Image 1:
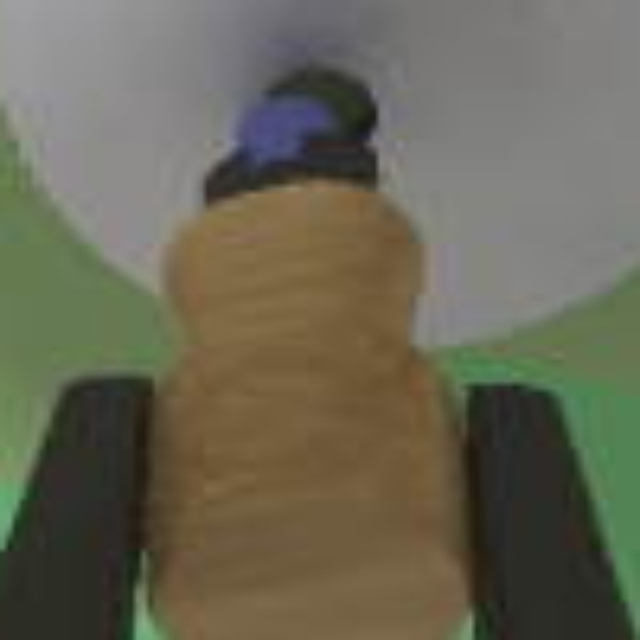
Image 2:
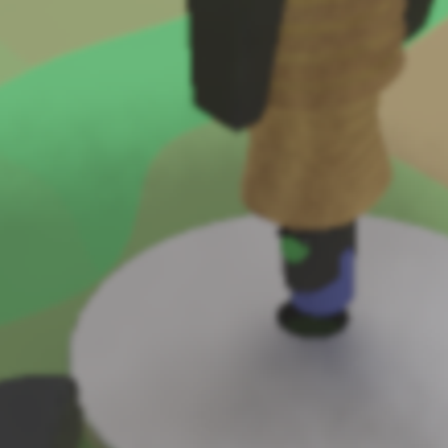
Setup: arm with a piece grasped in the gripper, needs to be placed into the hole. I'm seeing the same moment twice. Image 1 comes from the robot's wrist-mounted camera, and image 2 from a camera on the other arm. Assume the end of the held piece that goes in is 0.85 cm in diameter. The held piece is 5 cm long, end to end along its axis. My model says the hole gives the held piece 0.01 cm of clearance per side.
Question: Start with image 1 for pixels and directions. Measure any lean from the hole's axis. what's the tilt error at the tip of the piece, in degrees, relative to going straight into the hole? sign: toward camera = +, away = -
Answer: +2.9°
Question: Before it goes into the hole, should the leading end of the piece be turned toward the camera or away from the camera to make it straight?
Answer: away
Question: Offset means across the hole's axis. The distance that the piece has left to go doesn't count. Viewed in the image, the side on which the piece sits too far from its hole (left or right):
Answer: Left
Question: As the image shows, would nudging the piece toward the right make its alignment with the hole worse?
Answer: No
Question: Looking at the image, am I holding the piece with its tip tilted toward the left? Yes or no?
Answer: Yes
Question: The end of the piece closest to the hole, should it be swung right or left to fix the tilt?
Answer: It should be swung right.
